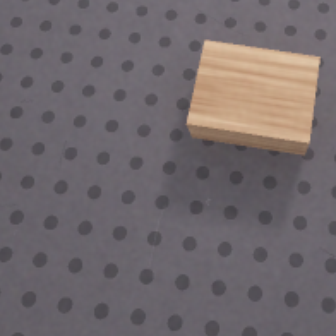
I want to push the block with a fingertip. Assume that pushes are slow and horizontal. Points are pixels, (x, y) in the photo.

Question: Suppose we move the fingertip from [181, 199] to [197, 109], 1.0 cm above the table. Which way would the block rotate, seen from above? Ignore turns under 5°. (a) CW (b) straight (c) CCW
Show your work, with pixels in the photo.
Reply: In the photo, it goes mostly up.
The center of mass is at [255, 97].
The push's line passes left of the center of mass.
Pushing up, left of the center of mass, turns it clockwise.
Answer: a
